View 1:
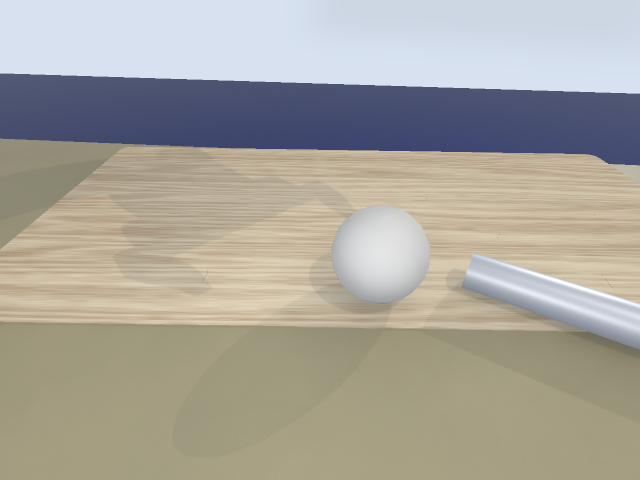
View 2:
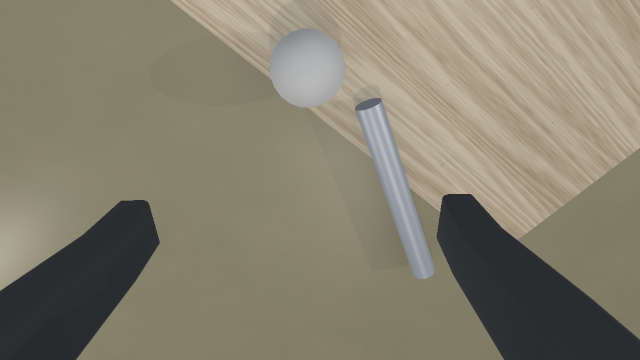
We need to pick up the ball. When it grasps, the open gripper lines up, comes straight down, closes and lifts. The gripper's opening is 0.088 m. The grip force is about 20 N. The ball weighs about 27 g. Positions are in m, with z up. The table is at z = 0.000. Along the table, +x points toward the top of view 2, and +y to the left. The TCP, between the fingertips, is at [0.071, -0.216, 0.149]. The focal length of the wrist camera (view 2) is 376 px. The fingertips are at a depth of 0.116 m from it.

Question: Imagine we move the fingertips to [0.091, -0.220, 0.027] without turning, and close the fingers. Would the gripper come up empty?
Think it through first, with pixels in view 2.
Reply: Open fingertips: [239, 73] and [393, 69]
Their height above the table: 0.027 m
Way in: clear.
The fingers overlap it by 0.017 m from their tips.
Width at the pads: 0.042 m
Once gripped, the pads press on it about 10° from head-on.
Weight: about 27 g
Center of mass: [307, 69], 0.001 m horizontally from the middle of where it's gripped
The pads can hold that.
Answer: No

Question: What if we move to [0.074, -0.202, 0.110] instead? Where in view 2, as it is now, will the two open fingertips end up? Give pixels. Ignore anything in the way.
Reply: [157, 161] and [378, 157]

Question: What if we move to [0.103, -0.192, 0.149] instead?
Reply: [44, 123] and [369, 116]

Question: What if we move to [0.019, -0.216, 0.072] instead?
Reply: [228, 222] and [387, 219]

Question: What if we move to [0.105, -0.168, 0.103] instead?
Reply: [58, 77] and [291, 71]
